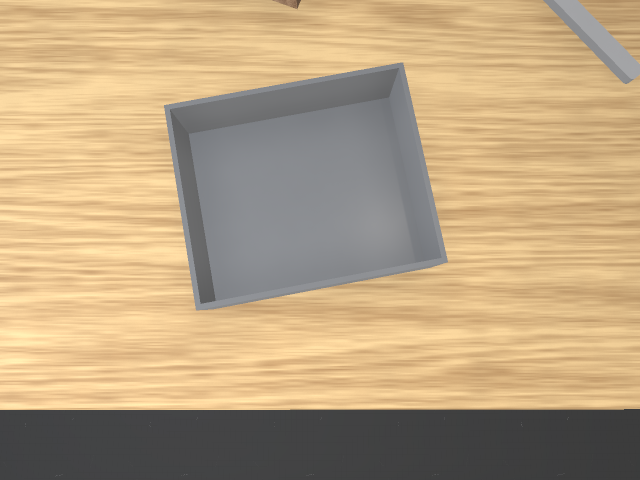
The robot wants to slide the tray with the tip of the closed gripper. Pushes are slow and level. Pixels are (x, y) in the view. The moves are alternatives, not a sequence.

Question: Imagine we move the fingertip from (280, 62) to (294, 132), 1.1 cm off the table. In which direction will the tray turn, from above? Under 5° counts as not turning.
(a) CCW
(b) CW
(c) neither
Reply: c

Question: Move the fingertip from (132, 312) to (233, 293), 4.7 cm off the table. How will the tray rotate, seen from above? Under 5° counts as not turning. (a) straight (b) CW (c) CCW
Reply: c

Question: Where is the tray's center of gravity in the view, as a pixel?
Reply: (304, 193)
